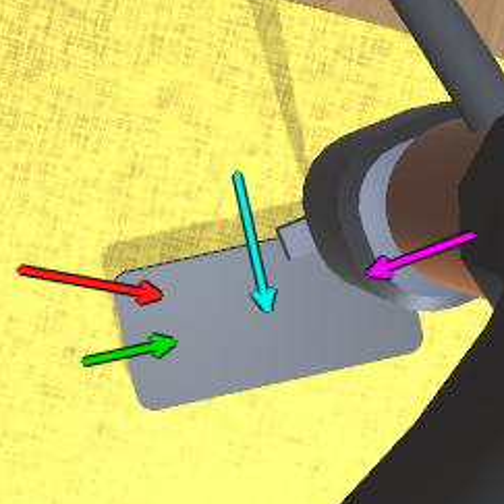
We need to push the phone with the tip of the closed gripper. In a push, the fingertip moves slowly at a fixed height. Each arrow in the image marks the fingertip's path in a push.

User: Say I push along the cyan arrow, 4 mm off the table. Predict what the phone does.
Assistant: It slides along with almost no turn.
